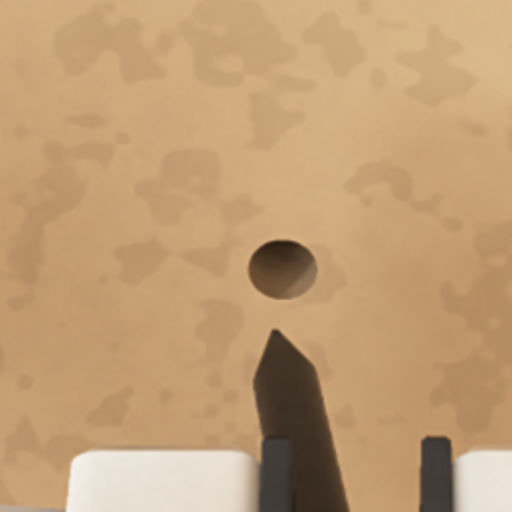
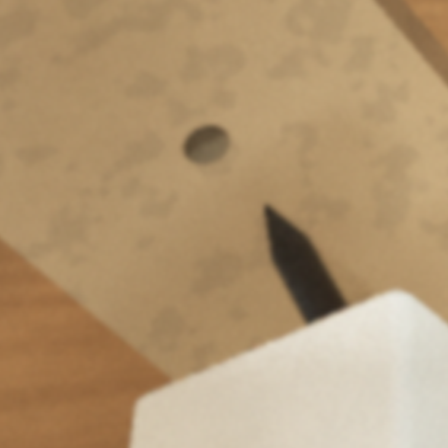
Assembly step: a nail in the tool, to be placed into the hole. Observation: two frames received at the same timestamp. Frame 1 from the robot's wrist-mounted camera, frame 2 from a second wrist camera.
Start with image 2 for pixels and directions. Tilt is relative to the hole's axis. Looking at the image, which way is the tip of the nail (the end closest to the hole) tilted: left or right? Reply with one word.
left
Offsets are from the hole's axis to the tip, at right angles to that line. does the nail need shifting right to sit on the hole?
no
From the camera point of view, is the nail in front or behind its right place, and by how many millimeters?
In front, 1.1 mm
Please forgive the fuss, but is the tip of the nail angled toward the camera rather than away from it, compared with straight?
Yes
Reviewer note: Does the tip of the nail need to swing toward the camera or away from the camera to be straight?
The tip needs to swing 6° away from the camera.
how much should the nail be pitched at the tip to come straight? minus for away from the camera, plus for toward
-6°
